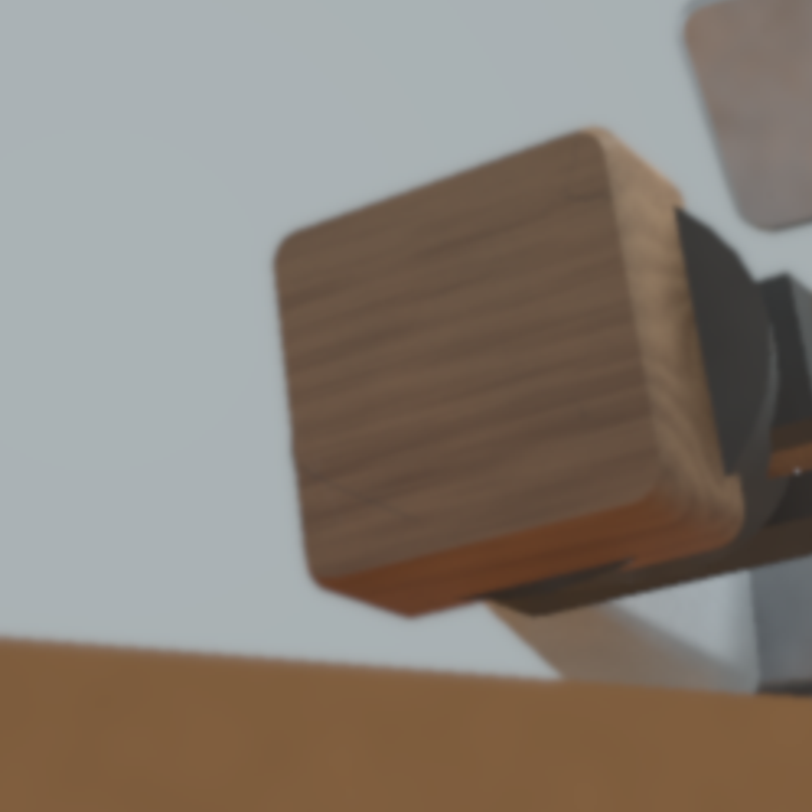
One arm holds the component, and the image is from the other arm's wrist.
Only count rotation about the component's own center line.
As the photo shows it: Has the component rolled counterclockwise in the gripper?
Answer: yes
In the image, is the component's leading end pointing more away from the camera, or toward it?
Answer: toward
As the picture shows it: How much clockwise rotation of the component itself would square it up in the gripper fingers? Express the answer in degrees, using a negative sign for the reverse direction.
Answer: 6
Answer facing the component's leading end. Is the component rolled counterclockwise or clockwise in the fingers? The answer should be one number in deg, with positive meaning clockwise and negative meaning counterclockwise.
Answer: -6
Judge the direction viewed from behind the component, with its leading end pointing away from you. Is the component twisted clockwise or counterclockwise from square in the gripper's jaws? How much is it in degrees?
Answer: 6 deg clockwise
